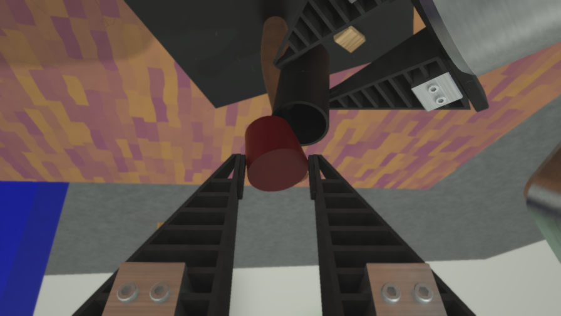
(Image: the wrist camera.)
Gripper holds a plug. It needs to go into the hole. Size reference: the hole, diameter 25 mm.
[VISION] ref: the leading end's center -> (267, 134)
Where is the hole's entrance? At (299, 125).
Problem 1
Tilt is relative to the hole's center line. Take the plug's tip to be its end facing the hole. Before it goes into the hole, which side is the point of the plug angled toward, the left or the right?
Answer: It's angled toward the left.
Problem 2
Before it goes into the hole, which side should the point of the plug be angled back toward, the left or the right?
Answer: It should be angled back toward the right.
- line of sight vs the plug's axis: 42.7°
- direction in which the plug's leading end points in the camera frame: [-0.21, -0.70, 0.68]
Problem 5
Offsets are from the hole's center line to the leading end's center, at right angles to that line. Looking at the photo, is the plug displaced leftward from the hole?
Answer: Yes
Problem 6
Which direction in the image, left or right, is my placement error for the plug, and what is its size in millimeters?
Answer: Left, 14 mm
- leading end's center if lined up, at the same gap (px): (298, 136)
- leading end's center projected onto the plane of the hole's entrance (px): (270, 123)
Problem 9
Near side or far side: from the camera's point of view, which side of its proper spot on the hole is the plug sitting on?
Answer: Far side
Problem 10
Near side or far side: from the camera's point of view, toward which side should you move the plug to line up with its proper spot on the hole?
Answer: Near side
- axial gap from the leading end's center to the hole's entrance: 0.008 m
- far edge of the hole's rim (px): (295, 143)
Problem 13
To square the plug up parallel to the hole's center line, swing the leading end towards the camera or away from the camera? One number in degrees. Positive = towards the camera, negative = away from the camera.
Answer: 2.1
